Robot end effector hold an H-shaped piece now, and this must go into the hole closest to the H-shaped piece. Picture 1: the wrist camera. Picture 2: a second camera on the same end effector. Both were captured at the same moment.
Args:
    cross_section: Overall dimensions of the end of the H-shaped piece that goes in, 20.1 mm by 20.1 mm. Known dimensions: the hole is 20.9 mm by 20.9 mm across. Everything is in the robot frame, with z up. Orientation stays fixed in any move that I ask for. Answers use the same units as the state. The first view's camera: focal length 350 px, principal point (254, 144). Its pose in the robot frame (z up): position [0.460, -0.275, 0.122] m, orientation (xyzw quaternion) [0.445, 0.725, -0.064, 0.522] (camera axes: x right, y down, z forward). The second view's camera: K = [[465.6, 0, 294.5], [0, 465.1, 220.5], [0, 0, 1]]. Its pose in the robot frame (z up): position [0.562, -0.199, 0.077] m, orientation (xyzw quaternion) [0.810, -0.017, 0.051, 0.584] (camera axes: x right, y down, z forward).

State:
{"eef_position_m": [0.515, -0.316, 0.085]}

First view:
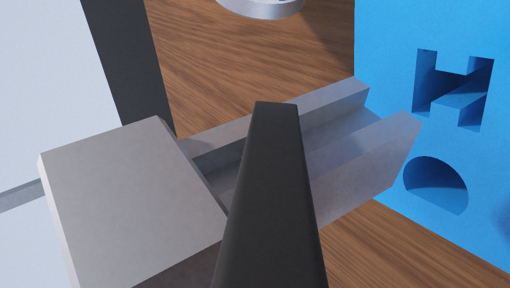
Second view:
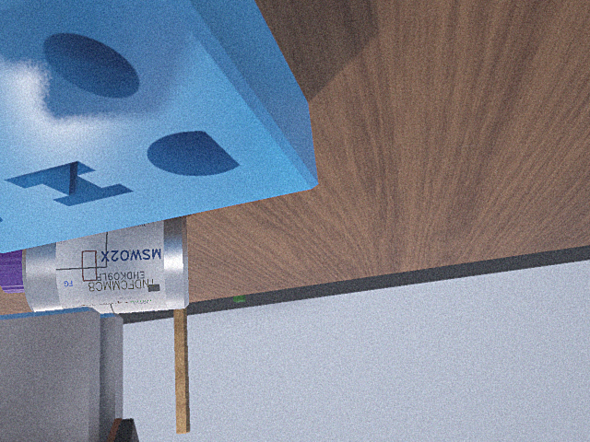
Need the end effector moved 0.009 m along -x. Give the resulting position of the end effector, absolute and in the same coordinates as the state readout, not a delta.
[0.506, -0.316, 0.085]
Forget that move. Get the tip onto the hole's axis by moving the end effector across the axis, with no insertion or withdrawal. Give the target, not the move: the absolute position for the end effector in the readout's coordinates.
[0.515, -0.317, 0.085]
